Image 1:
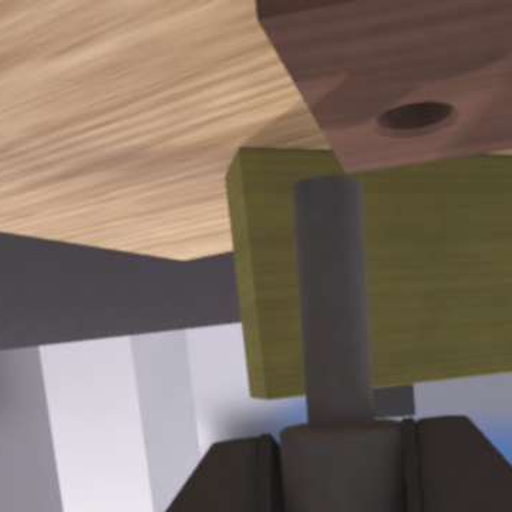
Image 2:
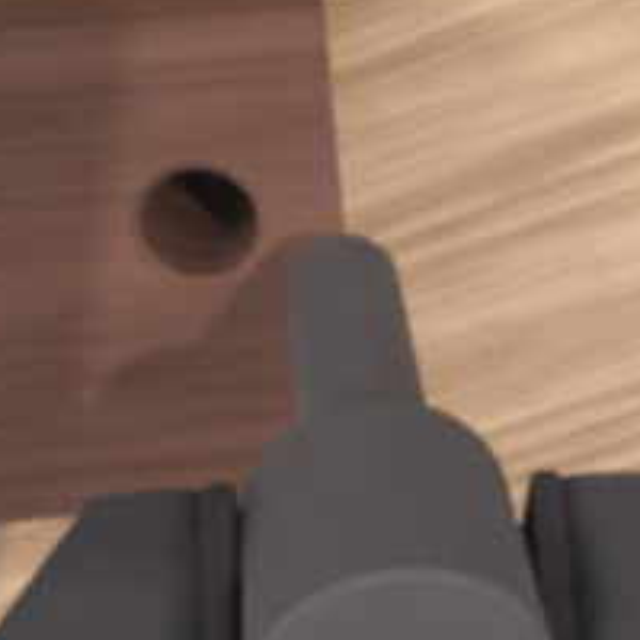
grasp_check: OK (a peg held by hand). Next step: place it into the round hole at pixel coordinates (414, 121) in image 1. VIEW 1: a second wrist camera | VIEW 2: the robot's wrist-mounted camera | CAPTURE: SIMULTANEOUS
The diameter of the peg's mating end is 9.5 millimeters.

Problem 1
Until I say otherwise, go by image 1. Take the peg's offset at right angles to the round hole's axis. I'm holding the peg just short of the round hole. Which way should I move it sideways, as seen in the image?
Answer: Right.
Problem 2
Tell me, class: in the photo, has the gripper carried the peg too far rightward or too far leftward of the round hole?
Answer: It has carried it too far leftward.
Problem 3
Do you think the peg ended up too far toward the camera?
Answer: Yes
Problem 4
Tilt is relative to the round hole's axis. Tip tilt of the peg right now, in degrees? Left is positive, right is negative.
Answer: -2°
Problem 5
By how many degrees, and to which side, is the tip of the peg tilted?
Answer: 2° to the right
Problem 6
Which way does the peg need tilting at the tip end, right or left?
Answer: Left
